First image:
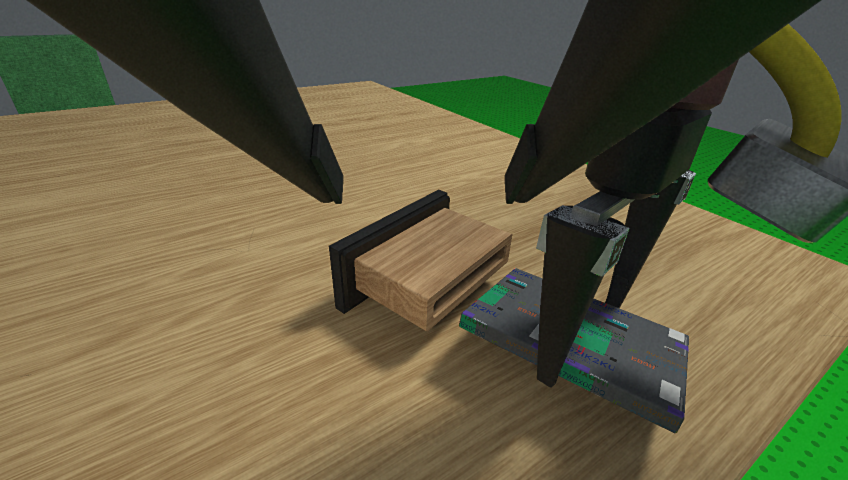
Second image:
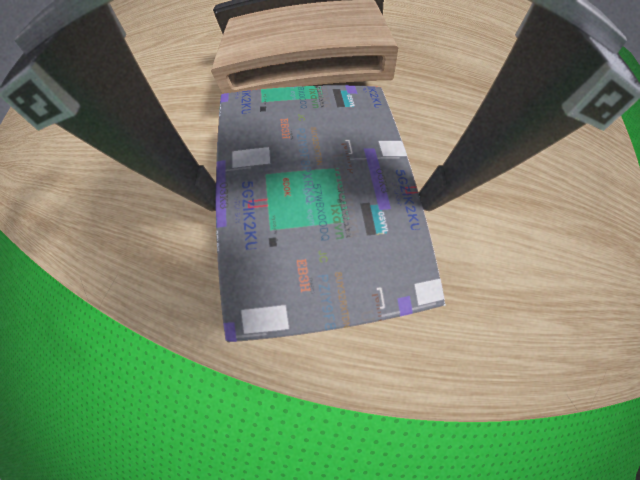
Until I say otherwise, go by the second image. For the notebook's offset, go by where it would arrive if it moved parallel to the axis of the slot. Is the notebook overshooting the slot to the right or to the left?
left

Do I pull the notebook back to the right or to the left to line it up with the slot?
right

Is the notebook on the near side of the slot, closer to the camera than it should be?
No

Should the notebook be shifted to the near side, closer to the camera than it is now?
Yes

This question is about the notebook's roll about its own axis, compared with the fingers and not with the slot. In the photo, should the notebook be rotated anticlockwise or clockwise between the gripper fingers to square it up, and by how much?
It should be rotated 6° anticlockwise between the fingers.

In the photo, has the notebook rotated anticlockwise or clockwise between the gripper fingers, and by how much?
It has rotated 6° clockwise between the fingers.

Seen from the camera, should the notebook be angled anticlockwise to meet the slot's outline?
Yes

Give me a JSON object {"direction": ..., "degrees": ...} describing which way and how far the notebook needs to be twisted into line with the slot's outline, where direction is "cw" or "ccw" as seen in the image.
{"direction": "ccw", "degrees": 11}

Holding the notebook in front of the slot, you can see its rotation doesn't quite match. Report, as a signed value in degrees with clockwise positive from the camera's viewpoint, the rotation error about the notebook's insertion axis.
+11 degrees

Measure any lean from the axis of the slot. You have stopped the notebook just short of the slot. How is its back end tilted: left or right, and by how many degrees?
Right, 5°
